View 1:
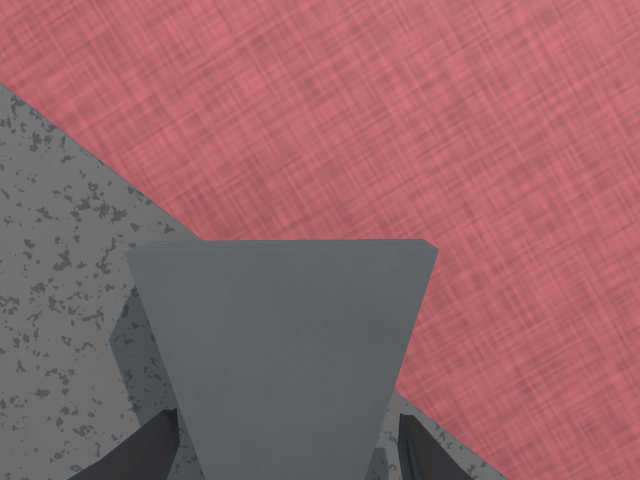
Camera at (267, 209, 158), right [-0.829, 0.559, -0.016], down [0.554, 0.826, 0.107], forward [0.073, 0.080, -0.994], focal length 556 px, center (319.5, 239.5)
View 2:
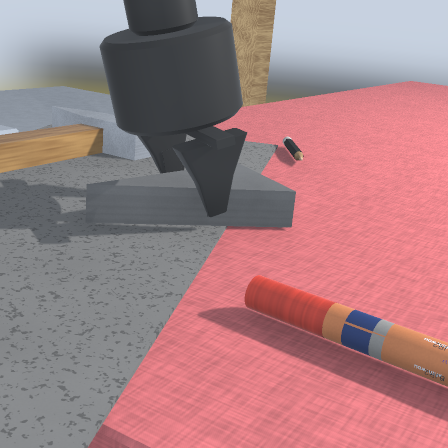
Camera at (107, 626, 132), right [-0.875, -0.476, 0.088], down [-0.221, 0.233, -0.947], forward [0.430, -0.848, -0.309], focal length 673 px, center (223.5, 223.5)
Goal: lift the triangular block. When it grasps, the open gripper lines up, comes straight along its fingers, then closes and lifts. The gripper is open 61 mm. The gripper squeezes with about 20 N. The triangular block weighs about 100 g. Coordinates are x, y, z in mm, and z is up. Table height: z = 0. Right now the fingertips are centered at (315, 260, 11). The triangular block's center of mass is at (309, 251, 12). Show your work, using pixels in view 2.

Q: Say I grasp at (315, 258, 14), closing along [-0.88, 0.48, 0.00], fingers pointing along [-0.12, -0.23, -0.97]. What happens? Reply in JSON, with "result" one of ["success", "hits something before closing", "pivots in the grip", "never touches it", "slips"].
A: Open fingertips: (173, 182) and (221, 207)
Their height above the table: 14 mm
Way in: clear.
The fingers overlap it by 13 mm from their tips.
Width at the pads: 49 mm
Once gripped, the pads press on it about 15° from head-on.
Weight: about 100 g
Center of mass: (209, 196)
The pads can hold that.
Answer: {"result": "success"}
